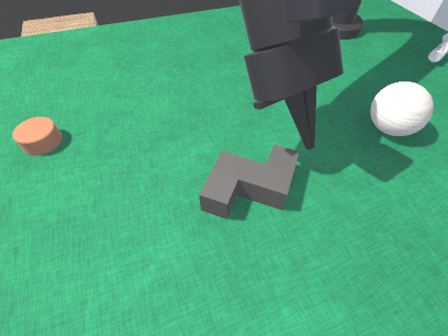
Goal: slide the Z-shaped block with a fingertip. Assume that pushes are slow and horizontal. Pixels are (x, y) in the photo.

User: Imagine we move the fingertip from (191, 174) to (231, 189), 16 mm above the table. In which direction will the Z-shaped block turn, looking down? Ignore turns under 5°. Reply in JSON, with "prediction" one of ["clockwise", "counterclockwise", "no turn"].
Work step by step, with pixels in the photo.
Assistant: In the photo, it goes mostly right.
The center of mass is at (251, 180).
The push's line passes below the center of mass.
Pushing right, below the center of mass, turns it counterclockwise.
Answer: {"prediction": "counterclockwise"}
